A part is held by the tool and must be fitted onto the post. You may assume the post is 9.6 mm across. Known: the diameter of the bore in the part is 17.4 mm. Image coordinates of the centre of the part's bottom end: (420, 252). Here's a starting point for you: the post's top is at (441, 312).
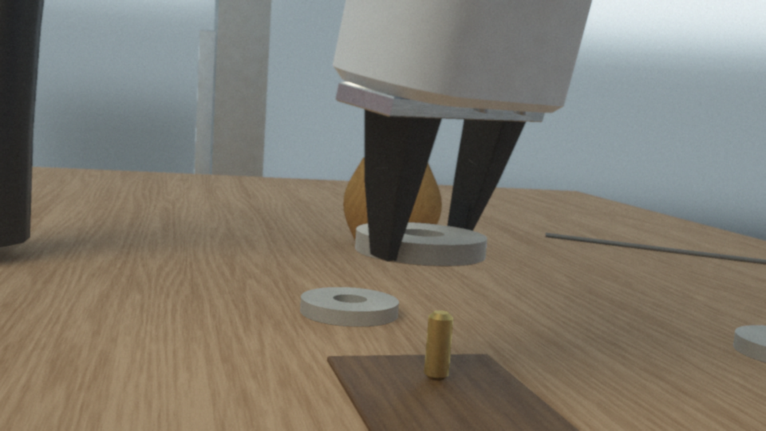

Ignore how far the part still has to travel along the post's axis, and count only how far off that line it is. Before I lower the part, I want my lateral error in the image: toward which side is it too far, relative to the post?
The left.
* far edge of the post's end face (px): (441, 310)
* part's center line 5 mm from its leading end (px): (421, 239)
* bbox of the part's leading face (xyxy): [355, 241, 485, 266]
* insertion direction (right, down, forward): [-0.07, 0.99, 0.13]
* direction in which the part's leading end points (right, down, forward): [-0.07, 0.99, 0.13]
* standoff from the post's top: 22 mm
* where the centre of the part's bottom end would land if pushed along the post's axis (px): (415, 310)
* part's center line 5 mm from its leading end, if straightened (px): (421, 239)
